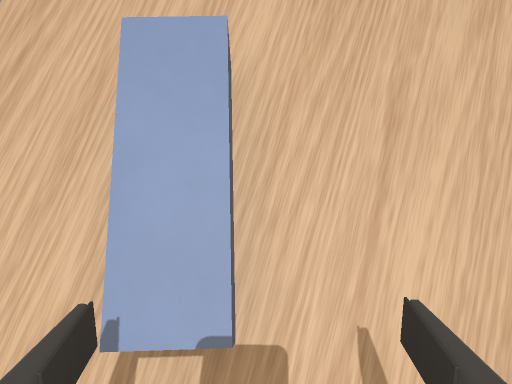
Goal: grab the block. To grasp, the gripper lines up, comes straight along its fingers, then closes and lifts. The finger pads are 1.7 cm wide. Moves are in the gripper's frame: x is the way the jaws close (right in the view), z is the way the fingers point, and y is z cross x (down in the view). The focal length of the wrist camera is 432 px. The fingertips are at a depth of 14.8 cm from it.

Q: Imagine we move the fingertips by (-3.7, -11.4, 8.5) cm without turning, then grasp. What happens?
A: The fingers miss it, and close on air.
